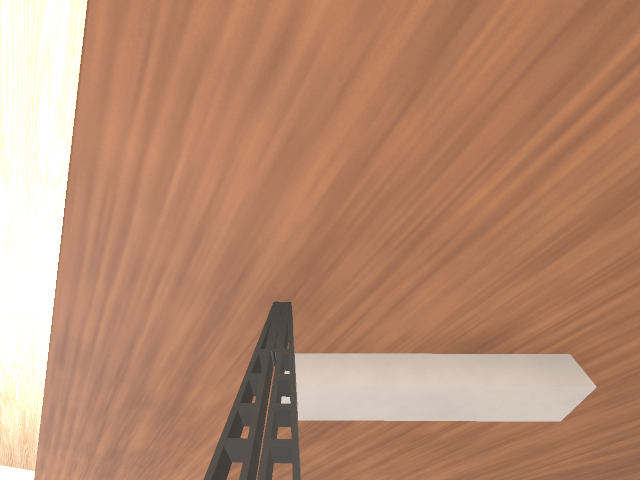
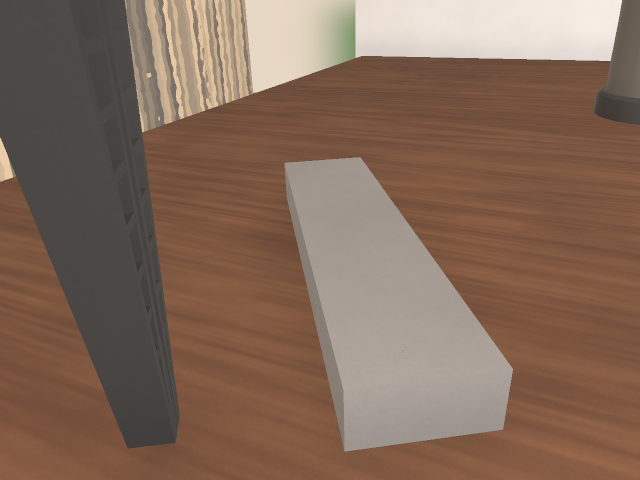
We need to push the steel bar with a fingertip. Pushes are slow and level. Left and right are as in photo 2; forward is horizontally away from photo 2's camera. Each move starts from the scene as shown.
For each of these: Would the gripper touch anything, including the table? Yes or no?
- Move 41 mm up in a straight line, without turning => No
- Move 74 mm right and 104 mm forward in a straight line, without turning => Yes
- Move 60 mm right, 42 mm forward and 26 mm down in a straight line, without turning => Yes
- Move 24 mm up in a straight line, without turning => No
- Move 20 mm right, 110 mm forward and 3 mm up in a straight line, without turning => No
